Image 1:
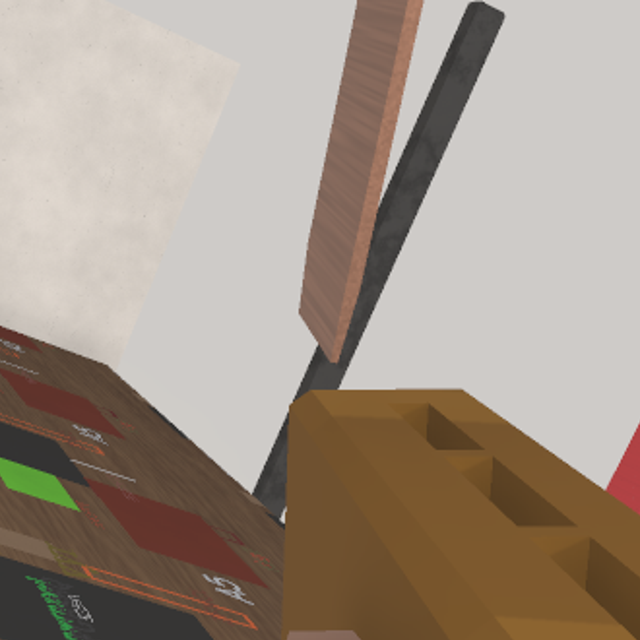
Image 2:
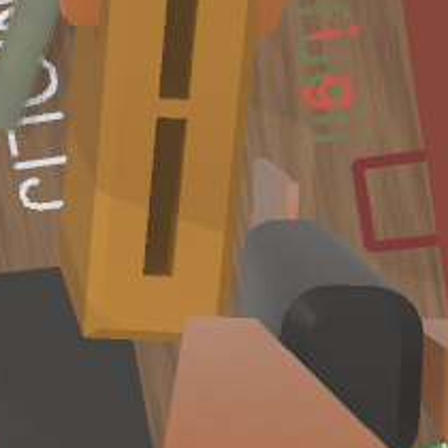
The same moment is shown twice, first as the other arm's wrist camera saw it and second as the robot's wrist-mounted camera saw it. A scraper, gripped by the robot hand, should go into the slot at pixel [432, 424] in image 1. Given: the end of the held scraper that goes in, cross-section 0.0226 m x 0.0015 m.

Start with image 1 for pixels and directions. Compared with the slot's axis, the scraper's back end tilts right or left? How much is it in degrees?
Right, 10°
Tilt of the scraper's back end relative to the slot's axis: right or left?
Right
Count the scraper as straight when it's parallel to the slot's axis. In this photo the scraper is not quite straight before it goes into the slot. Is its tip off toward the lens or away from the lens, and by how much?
Away from the lens, 5°
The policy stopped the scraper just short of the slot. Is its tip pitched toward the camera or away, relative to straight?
Its tip is pitched away from the camera.
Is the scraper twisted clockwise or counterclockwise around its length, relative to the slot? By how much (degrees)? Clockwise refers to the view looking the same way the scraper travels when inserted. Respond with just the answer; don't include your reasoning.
Counterclockwise, 3°
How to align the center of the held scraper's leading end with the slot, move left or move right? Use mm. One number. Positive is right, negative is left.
+13
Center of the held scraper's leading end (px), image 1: (316, 336)
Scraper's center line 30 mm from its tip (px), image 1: (377, 49)
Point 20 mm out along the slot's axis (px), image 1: (443, 238)
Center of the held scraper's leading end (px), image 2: (254, 227)
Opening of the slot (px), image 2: (164, 198)
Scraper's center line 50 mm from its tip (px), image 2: (279, 267)
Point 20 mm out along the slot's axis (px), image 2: (184, 226)
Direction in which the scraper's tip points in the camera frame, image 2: [0.13, -0.10, 0.99]
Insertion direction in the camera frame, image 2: [-0.01, -0.22, 0.97]
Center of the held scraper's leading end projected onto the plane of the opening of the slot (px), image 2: (242, 214)
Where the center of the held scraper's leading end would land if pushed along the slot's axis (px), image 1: (313, 421)
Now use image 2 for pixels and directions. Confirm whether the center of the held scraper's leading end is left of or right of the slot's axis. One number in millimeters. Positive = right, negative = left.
+13
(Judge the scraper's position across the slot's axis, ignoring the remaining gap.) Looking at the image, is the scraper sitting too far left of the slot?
No
